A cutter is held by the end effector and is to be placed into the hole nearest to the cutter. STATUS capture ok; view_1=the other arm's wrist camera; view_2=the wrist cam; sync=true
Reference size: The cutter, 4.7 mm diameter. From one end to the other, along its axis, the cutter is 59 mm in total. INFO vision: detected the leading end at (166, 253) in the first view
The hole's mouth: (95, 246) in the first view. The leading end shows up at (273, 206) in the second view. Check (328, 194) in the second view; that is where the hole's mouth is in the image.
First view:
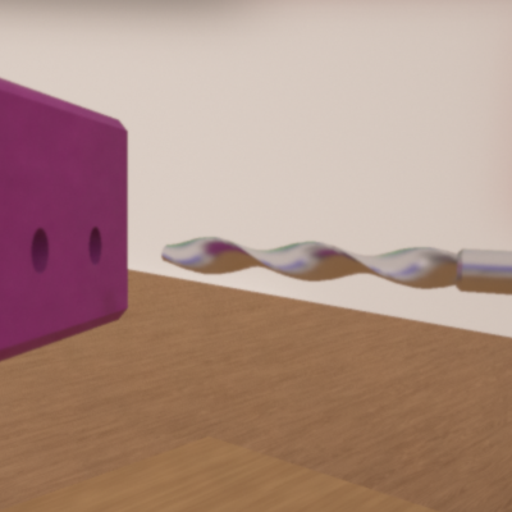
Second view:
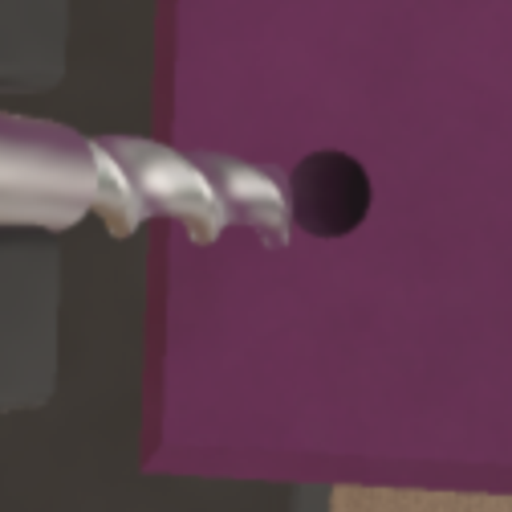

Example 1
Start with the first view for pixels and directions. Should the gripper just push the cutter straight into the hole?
Not yet. Swing the cutter's tail end 2 degrees up in the image, pivoting on its leading end. Shift the cutter 1 mm up in the image and 1 mm toward the camera. Then push it straight in.
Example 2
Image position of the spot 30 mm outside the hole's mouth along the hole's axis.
(344, 249)
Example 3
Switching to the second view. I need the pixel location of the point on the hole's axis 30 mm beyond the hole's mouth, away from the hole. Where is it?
(173, 187)
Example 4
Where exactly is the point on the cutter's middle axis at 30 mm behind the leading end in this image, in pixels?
(69, 180)
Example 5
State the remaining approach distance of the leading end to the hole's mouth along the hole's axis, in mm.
9 mm
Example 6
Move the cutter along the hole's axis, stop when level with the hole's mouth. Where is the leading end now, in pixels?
(314, 207)
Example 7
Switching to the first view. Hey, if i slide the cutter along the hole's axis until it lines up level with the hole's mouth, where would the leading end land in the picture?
(97, 251)
